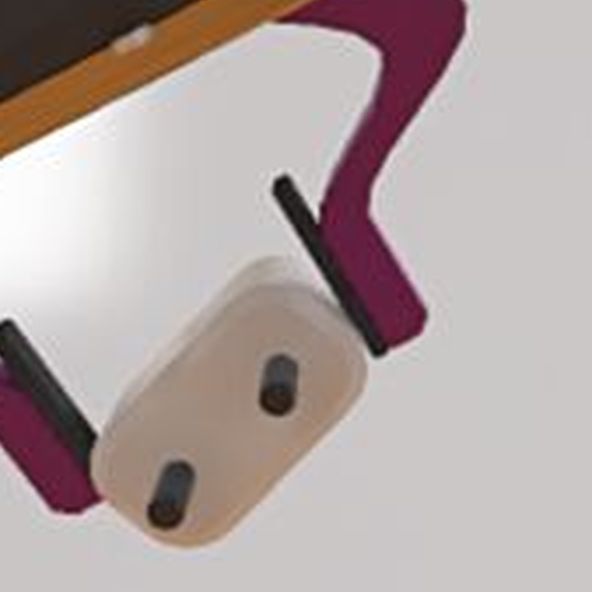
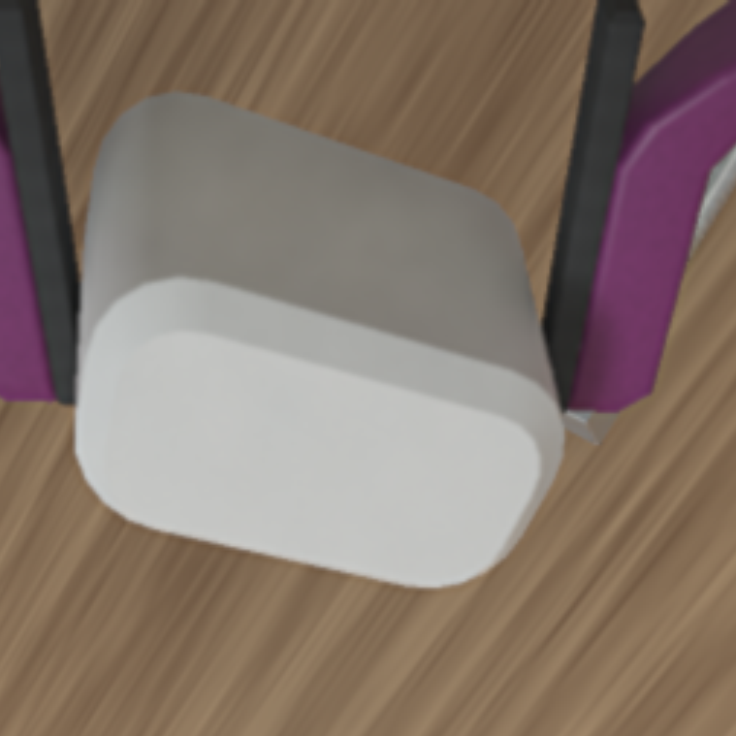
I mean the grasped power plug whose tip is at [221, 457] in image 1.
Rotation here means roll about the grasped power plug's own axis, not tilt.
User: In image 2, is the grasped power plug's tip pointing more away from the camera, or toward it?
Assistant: Away
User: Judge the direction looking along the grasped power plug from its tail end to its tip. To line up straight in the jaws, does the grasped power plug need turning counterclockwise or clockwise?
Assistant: Counterclockwise
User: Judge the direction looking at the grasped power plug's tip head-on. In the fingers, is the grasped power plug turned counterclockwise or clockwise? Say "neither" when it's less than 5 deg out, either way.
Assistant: Counterclockwise
